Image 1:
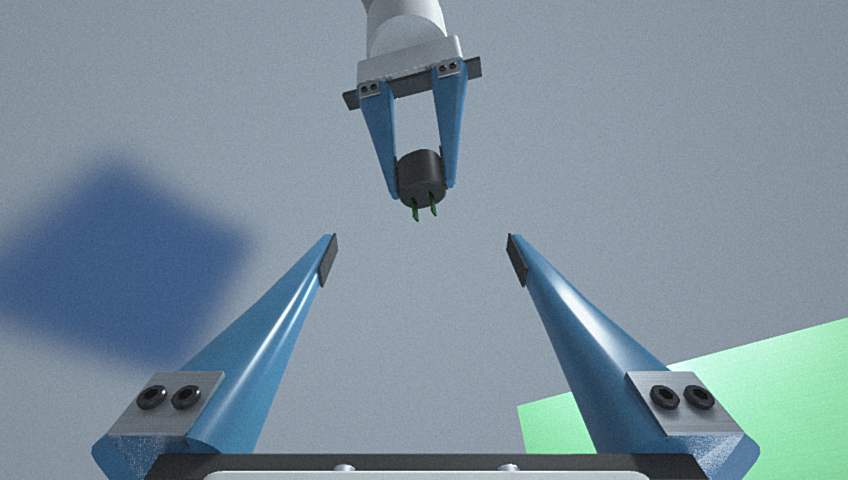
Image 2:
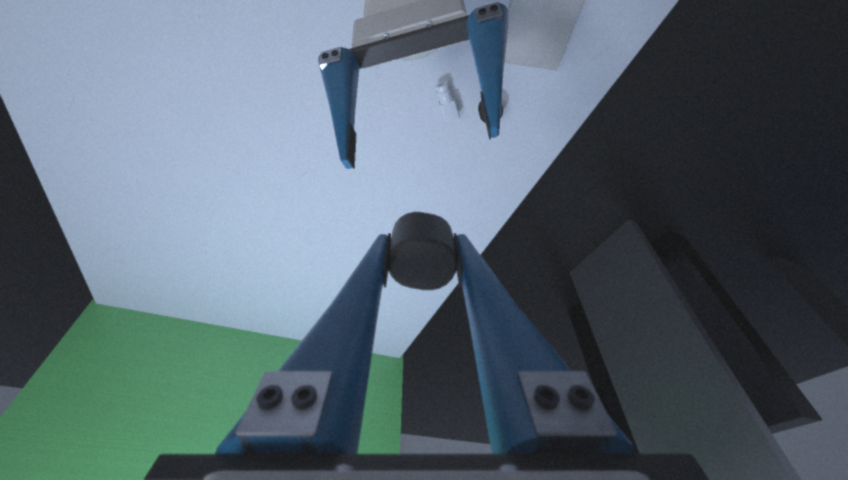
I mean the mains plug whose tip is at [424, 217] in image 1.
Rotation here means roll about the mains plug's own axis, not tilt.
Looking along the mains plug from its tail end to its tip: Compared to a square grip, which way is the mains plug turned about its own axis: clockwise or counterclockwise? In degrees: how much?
11 degrees clockwise
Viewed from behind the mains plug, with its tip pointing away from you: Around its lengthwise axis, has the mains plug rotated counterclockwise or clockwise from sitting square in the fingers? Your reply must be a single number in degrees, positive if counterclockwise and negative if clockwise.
-11
